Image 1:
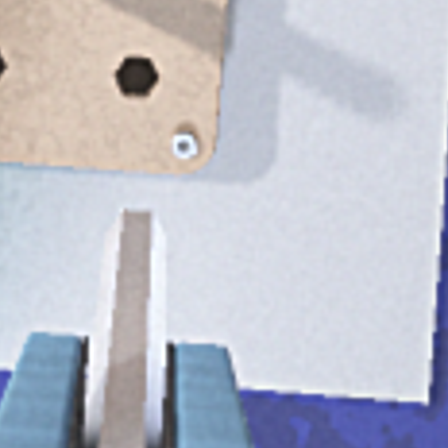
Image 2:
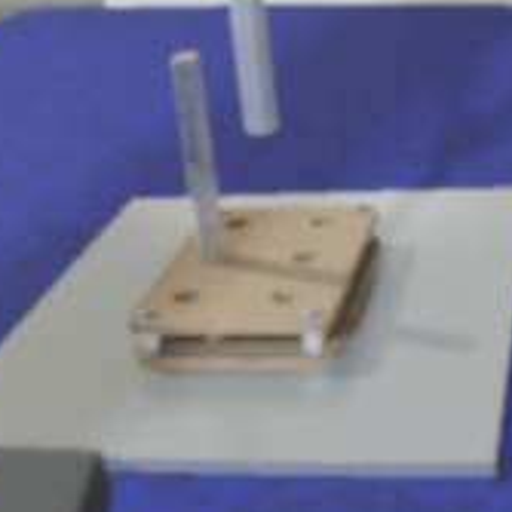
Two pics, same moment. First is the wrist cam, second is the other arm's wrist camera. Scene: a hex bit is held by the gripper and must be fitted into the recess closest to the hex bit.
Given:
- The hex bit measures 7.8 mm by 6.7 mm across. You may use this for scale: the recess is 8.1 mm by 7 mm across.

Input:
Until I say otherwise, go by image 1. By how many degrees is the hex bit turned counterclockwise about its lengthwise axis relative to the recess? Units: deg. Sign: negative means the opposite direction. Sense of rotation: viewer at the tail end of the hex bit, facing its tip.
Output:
1
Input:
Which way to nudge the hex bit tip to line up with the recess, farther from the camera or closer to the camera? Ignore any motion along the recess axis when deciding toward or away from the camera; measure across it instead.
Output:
Closer
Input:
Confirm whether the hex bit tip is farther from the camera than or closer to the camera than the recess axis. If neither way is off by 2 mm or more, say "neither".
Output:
Farther
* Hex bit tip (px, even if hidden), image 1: (136, 234)
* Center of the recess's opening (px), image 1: (136, 77)
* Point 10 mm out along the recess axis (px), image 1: (135, 96)
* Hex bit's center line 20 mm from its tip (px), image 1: (131, 310)
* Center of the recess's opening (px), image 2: (284, 295)
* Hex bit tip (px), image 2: (262, 130)
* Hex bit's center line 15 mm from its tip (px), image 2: (254, 67)
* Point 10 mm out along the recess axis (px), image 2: (279, 258)
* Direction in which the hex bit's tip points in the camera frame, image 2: [0.07, 0.93, 0.37]
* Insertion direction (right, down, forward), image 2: [0.07, 0.92, 0.37]
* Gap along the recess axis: 44.9 mm
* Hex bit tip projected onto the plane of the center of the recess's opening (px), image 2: (284, 307)
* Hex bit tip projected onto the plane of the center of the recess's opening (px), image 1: (143, 119)
